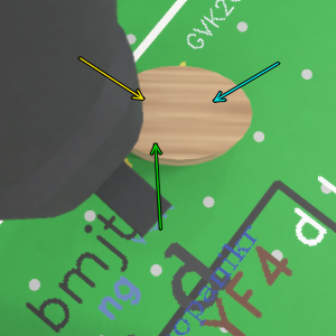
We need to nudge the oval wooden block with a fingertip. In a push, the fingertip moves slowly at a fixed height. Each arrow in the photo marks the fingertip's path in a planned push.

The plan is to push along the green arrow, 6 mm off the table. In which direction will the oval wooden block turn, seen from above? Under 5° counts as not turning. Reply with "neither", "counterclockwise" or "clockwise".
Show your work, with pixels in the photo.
The push goes from (160, 228) to (155, 144).
In the photo, it goes mostly up.
The center of mass is at (178, 118).
The push's line passes left of the center of mass.
Pushing up, left of the center of mass, turns it clockwise.
Answer: clockwise
